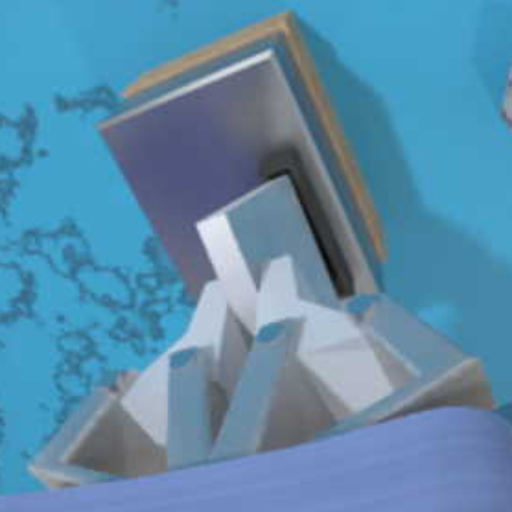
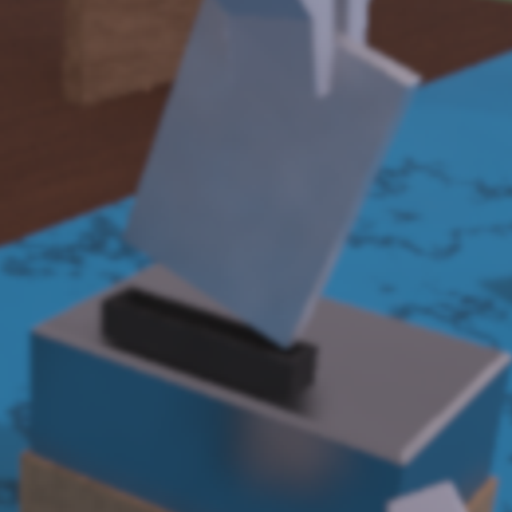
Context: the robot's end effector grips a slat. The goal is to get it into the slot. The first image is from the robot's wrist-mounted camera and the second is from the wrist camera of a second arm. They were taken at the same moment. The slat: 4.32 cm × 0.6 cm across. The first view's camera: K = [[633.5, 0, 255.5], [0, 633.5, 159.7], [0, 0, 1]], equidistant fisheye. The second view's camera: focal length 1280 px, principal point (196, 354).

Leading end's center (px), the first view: (307, 250)
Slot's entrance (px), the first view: (308, 237)
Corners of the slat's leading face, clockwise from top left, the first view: (267, 182), (287, 174), (345, 317), (325, 324)
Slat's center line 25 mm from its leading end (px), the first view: (290, 274)
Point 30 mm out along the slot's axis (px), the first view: (302, 296)
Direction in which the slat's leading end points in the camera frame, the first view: [0.24, -0.09, 0.97]
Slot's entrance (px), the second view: (207, 321)
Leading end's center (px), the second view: (209, 288)
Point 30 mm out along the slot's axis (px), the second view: (216, 186)
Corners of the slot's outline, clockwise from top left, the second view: (115, 298), (132, 289), (304, 345), (289, 356)
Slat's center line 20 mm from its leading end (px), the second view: (240, 209)
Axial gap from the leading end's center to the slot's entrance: 8 mm
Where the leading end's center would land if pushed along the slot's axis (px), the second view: (207, 321)
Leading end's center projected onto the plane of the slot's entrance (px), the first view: (308, 237)
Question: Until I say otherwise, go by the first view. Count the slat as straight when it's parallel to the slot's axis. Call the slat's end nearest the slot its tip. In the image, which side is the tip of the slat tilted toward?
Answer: Right
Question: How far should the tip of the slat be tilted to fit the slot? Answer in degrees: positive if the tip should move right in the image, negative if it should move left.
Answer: -7.7°
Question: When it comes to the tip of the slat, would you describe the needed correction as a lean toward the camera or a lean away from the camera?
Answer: Toward
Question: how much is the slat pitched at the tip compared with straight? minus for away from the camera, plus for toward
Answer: -16.2°
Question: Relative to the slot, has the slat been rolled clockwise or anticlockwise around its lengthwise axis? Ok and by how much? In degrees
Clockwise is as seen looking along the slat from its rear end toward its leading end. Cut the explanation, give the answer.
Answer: 1.3° anticlockwise
